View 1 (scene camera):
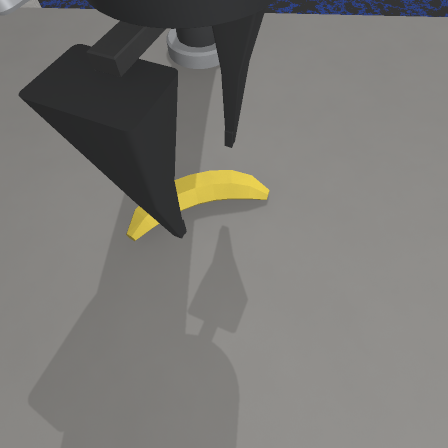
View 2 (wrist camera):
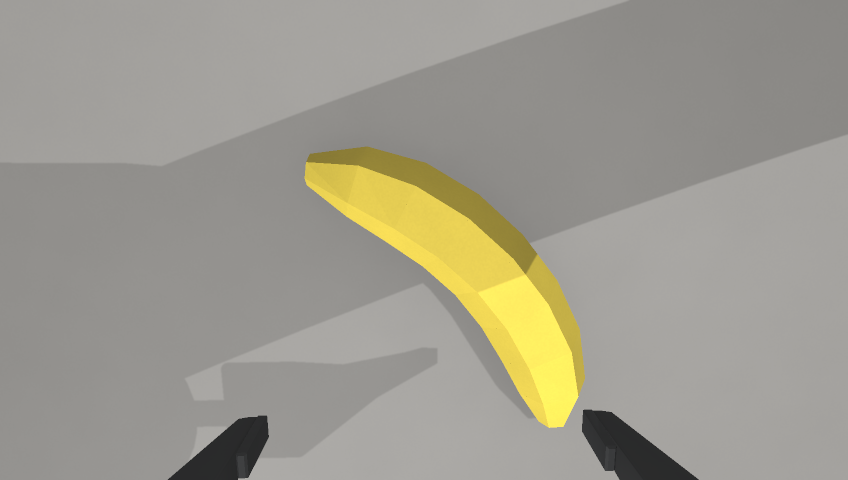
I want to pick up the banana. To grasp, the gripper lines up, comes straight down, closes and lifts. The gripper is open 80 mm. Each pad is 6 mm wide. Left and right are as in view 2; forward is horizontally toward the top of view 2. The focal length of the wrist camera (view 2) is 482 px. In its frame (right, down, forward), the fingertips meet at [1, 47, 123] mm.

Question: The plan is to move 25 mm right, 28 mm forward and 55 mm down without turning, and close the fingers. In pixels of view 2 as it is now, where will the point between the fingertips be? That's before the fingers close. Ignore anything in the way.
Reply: [492, 264]

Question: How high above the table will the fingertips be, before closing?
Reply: 10 mm

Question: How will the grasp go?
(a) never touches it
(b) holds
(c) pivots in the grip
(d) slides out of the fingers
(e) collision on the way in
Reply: b
